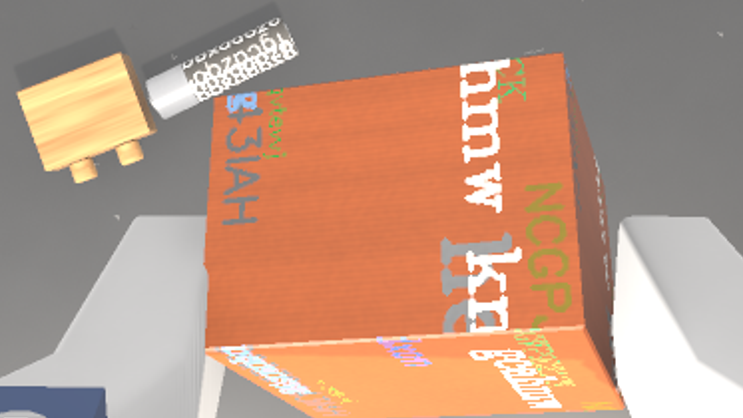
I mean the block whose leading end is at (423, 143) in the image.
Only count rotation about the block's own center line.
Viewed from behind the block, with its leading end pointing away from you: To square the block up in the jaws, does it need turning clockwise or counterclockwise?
Clockwise
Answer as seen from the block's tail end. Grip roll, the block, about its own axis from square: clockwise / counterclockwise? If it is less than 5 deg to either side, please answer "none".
Counterclockwise
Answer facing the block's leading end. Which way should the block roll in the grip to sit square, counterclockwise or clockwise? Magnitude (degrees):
Counterclockwise, 17 deg
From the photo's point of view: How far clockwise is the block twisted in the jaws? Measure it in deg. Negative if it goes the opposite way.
-17
